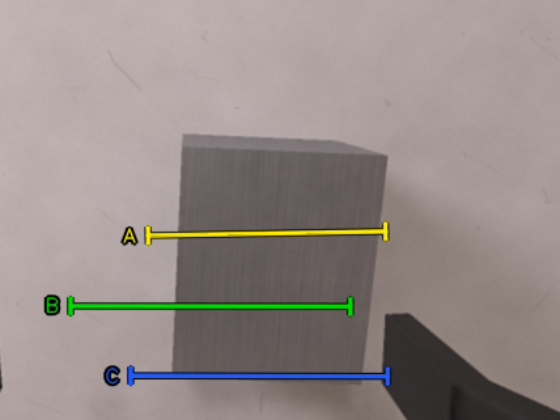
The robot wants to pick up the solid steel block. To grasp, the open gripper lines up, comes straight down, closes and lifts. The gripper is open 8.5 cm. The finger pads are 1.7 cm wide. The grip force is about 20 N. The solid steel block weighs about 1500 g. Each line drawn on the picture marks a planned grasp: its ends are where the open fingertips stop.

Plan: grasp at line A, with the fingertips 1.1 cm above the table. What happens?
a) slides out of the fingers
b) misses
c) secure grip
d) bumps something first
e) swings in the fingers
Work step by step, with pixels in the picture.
Open fingertips: (148, 235) and (385, 231)
Way in: clear.
The fingers overlap it by 4.0 cm from their tips.
Width at the pads: 5.6 cm
Once gripped, the pads press on it head-on.
Weight: about 1500 g
Center of mass: (262, 246), 0.1 cm horizontally from the middle of where it's gripped
The pads can hold that.
Answer: c
